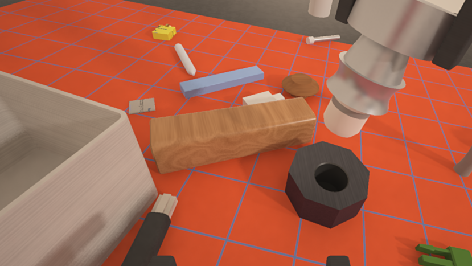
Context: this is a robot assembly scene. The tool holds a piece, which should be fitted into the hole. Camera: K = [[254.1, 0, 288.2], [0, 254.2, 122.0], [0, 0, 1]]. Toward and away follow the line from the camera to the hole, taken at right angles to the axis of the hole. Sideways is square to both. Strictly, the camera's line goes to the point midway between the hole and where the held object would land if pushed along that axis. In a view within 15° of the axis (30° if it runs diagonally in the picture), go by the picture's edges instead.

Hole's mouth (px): (331, 176)
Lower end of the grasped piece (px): (338, 126)
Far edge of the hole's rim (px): (335, 164)
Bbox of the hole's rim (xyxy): [314, 163, 348, 191]
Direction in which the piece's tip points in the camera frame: [-0.32, 0.76, 0.56]
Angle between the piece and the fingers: 13°
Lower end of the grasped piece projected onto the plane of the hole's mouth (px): (324, 170)
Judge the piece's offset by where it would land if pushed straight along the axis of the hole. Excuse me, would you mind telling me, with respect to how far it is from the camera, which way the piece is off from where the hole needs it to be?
Too far from the camera
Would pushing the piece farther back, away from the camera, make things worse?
Yes
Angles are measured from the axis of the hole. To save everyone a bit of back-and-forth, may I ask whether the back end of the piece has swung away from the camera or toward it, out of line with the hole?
Away
